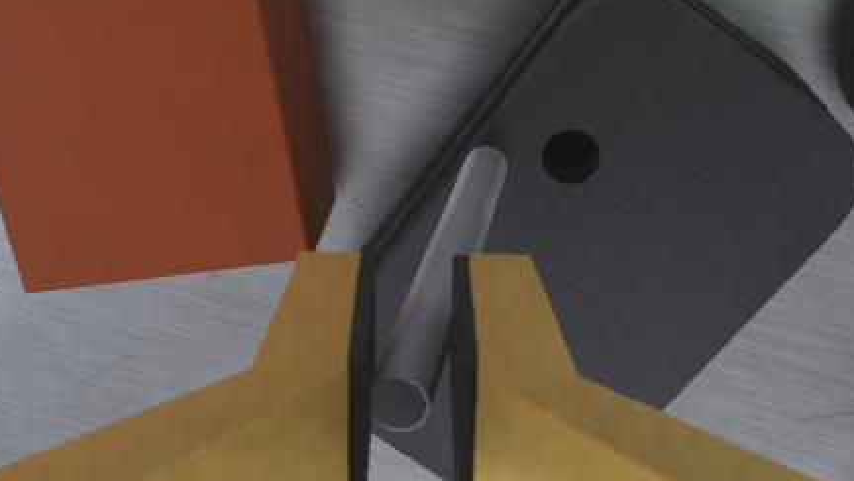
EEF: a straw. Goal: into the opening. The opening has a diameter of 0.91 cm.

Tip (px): (485, 166)
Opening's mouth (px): (570, 157)
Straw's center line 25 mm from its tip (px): (464, 222)
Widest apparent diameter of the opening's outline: 58 px
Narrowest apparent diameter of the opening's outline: 54 px
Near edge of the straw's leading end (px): (484, 146)
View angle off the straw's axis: 19.1°
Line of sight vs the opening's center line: 17.6°
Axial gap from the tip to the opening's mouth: 6.1 mm
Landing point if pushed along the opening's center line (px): (486, 154)
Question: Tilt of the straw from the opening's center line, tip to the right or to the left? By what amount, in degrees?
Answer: Right, 5.3°
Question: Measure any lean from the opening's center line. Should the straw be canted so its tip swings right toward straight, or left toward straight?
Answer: Left
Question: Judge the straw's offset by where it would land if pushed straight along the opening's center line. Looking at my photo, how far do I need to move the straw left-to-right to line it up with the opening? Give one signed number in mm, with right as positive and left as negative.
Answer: +13.3 mm
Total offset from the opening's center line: 13.4 mm
